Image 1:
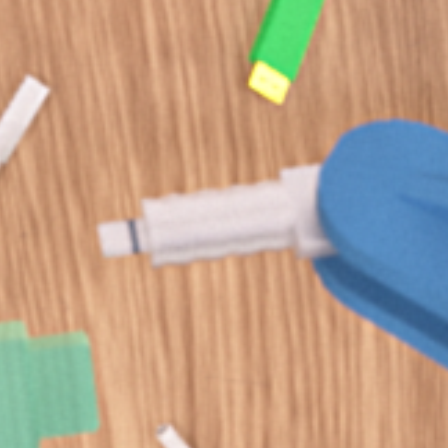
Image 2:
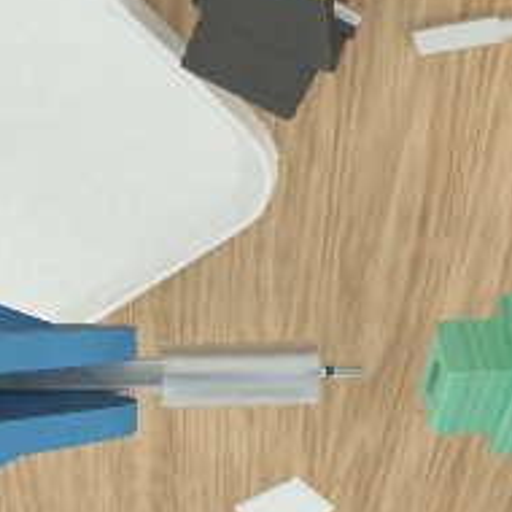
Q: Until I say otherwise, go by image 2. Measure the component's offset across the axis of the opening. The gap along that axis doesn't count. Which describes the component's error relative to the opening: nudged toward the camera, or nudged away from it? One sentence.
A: It's nudged away from the camera.

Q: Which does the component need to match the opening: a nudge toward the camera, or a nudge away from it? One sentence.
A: It needs a nudge toward the camera.

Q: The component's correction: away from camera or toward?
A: Toward the camera.

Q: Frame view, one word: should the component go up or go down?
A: down

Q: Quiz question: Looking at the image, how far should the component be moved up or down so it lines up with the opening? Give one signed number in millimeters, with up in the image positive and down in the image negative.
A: -0.9 mm
